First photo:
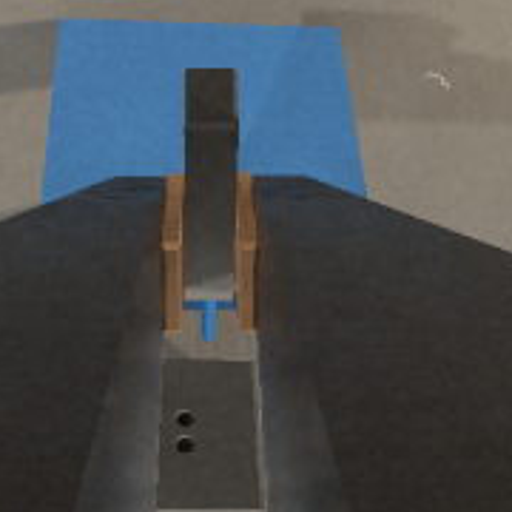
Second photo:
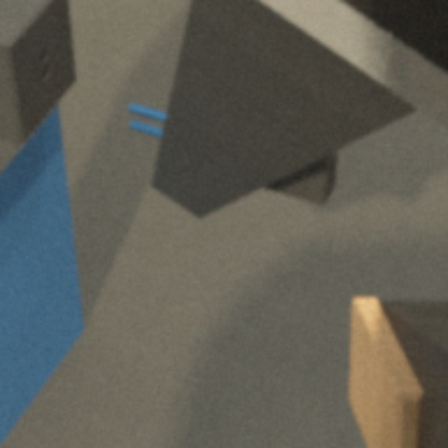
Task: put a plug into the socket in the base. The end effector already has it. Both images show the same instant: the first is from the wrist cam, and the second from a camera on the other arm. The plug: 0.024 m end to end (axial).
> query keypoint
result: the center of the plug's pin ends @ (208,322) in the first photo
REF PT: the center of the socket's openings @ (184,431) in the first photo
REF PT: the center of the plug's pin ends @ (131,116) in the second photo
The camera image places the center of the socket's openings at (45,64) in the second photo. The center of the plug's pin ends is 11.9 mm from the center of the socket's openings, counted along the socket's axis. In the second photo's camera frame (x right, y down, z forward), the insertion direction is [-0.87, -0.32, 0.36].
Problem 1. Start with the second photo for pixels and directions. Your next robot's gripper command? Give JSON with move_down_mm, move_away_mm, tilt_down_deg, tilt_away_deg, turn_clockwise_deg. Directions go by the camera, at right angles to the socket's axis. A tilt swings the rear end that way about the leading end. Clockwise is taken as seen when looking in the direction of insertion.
{"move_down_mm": -2.3, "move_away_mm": -0.6, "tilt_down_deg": 2, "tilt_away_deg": -2, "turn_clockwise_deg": -1}
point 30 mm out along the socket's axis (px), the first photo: (205,177)
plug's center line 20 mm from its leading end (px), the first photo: (210,137)
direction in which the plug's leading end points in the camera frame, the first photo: [-0.02, 0.75, 0.67]
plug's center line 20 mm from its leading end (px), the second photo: (298,165)
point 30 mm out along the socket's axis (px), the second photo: (284,145)
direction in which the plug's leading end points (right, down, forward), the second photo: [-0.90, -0.29, 0.33]
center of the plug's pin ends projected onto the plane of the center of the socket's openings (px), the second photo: (40,84)
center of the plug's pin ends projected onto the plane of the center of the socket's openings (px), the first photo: (200,411)
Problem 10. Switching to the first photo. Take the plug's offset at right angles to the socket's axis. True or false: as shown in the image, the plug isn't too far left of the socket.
True
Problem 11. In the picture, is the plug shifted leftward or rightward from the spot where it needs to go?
It's shifted rightward.
